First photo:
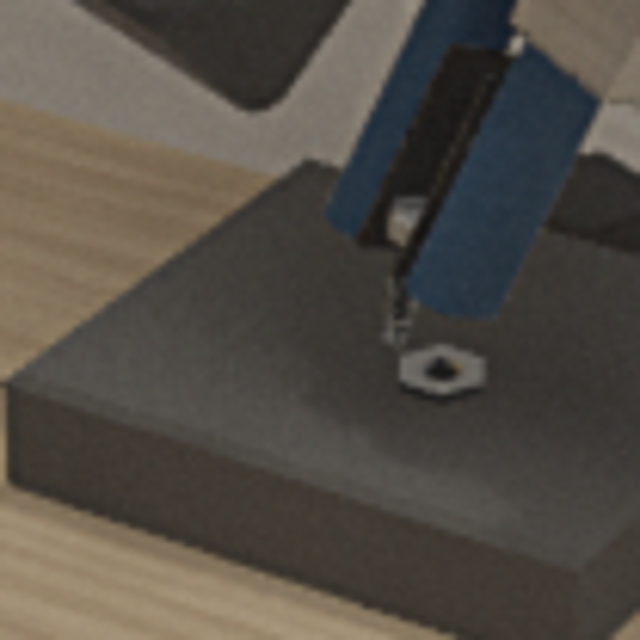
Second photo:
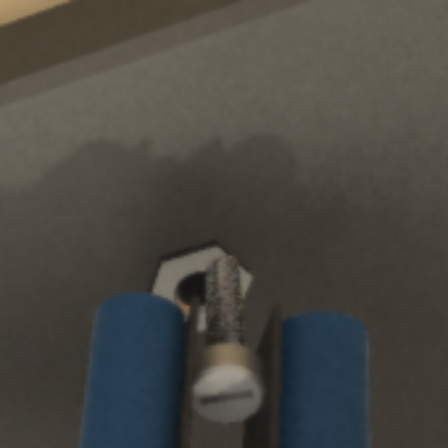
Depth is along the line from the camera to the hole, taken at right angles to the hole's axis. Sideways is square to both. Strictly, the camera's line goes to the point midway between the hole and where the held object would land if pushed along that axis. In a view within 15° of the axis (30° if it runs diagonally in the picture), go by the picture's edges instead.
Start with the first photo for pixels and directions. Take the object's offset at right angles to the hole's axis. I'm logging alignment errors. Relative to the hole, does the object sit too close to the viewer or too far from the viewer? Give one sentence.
It sits too close to the viewer.
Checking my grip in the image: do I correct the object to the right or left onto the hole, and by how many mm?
Right, 7 mm
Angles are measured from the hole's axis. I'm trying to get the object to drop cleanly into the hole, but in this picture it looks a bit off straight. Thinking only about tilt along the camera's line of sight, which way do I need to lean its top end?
Away from the camera
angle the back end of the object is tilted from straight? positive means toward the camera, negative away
+7°
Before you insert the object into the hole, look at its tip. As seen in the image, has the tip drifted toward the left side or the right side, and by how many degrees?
The left side, 9 degrees
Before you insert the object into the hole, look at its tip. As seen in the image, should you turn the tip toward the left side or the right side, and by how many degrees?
The right side, 9 degrees
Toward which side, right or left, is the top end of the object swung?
right
